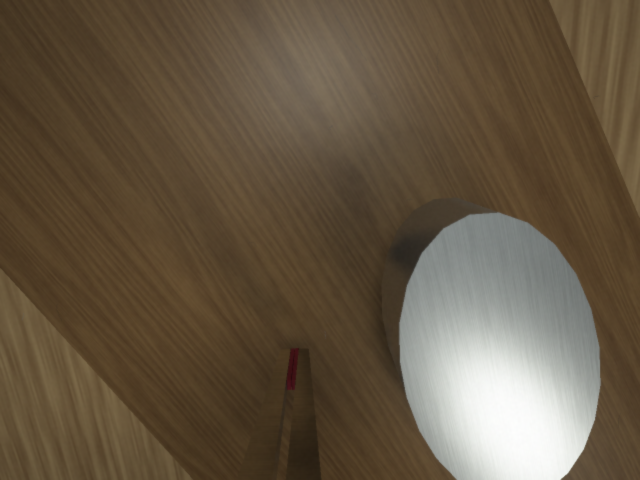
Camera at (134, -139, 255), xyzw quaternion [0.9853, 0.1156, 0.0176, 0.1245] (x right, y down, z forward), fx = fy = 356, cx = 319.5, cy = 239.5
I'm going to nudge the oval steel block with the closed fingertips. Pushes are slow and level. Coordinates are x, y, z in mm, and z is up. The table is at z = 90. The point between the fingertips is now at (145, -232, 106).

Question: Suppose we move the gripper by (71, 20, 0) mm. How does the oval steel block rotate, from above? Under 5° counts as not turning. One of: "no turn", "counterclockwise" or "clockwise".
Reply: no turn

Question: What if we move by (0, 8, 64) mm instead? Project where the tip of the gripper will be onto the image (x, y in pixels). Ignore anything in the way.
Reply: (287, 449)

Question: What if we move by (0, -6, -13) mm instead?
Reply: (294, 348)
